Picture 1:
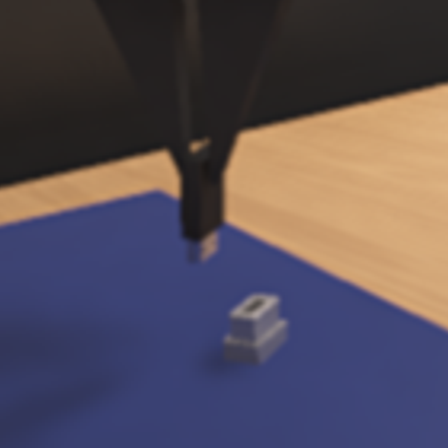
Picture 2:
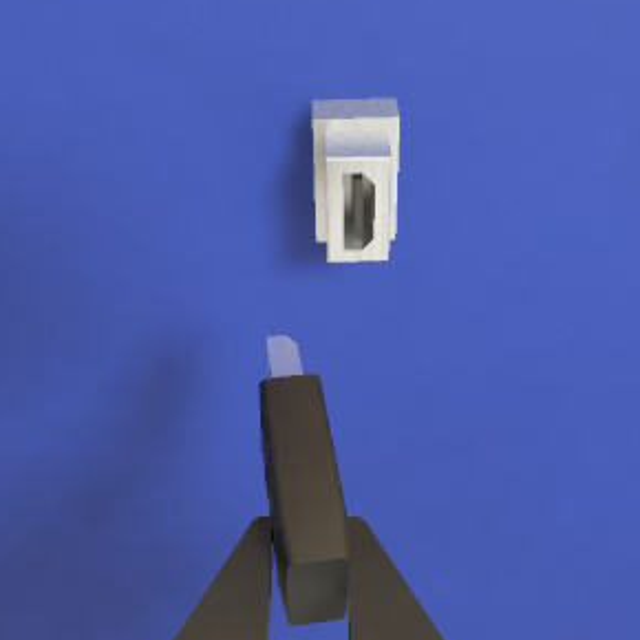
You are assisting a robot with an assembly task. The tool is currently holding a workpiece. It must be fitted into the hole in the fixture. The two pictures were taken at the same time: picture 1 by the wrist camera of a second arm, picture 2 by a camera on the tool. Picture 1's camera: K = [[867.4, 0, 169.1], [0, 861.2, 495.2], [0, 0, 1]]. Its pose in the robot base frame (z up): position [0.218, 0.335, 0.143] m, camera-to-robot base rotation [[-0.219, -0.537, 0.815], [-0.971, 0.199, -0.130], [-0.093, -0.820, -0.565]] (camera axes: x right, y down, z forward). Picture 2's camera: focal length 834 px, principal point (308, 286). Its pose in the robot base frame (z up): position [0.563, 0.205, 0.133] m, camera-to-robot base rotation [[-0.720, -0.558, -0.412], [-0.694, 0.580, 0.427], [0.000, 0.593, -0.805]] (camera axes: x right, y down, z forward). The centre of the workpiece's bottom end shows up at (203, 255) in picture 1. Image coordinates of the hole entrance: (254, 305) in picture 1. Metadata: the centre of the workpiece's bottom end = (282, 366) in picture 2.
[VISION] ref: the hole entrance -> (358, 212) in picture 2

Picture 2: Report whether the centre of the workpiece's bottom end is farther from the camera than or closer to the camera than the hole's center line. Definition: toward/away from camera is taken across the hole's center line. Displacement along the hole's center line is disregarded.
farther

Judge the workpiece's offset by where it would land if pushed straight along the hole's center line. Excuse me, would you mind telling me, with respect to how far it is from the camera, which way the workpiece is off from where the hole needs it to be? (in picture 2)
Too far from the camera

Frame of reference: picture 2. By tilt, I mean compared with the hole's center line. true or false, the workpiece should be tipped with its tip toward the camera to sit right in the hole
false

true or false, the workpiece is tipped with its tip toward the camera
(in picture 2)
true

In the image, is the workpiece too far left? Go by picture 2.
Yes

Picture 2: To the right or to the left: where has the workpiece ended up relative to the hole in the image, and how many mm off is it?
To the left, 12 mm

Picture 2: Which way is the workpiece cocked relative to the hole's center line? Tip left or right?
left
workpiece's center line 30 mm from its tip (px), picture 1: (202, 171)
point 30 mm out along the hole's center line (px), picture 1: (251, 224)
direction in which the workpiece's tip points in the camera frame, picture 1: [0.03, 0.72, 0.69]
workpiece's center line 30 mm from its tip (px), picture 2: (310, 546)
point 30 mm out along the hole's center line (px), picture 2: (369, 330)
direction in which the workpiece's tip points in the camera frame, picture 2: [-0.14, -0.67, 0.73]
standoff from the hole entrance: 22 mm
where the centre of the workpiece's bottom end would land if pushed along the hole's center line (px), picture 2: (285, 279)
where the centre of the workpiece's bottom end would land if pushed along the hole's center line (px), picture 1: (207, 314)
